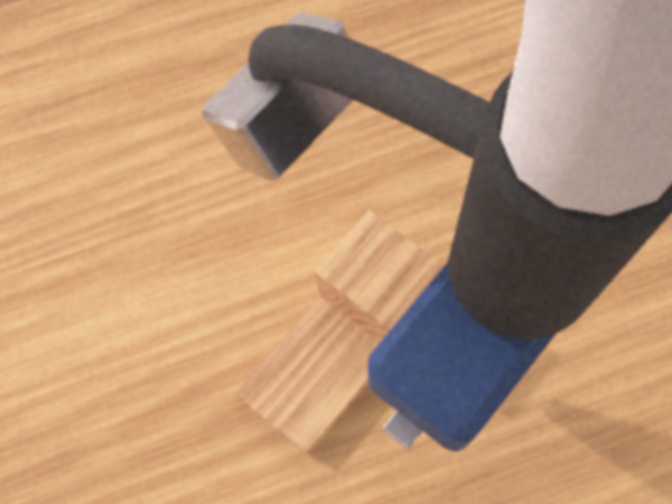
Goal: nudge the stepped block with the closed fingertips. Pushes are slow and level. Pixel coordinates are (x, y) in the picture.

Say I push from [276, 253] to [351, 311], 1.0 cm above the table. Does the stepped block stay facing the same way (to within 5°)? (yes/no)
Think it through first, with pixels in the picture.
In the picture, it goes mostly right.
The center of mass is at [360, 312]. Projected to the push's height, it's at [360, 317].
The push's line passes through the center of mass.
Pushing right, through the center of mass, slides it with almost no turn.
Answer: yes
